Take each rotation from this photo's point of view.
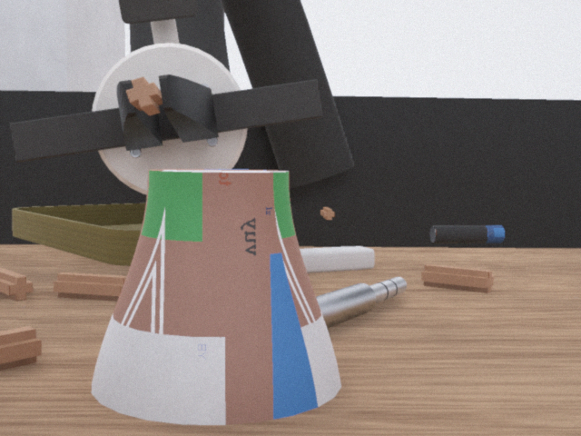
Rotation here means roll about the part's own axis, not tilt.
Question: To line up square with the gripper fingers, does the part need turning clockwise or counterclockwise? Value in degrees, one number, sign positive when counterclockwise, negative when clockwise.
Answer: -9
